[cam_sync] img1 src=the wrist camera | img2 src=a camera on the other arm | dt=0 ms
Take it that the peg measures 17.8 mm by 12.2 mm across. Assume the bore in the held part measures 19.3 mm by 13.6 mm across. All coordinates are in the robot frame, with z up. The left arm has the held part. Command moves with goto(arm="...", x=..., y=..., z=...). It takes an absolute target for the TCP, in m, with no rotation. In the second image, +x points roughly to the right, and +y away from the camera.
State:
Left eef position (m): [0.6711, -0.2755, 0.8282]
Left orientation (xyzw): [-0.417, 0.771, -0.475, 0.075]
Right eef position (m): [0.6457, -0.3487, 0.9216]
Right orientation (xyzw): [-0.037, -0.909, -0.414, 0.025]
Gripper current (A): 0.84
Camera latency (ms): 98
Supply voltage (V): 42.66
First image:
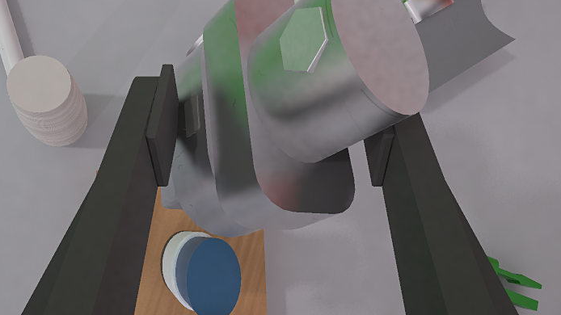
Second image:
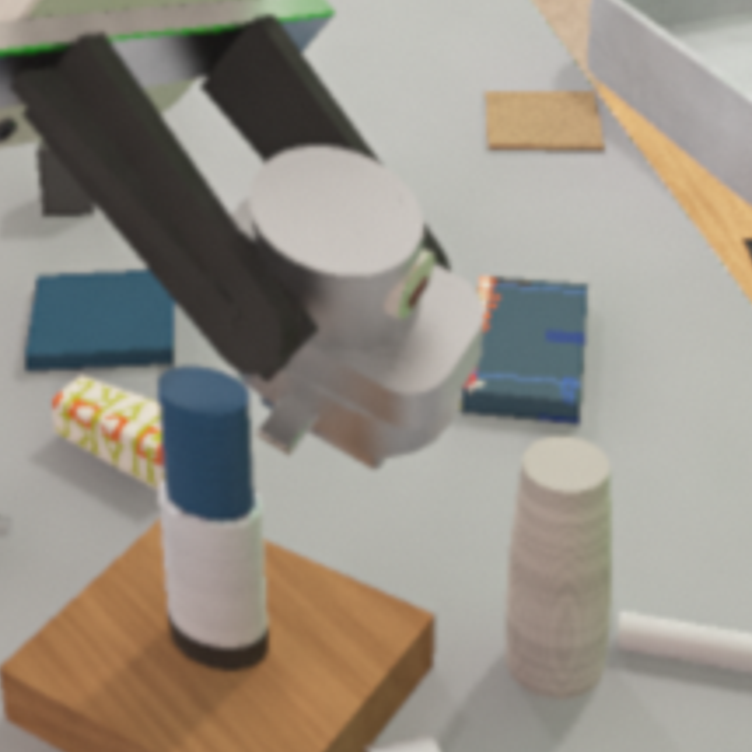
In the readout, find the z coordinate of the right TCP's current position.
0.9216 m
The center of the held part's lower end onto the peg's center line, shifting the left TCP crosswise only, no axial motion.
goto(arm="left", x=0.6480, y=-0.2625, z=0.8282)
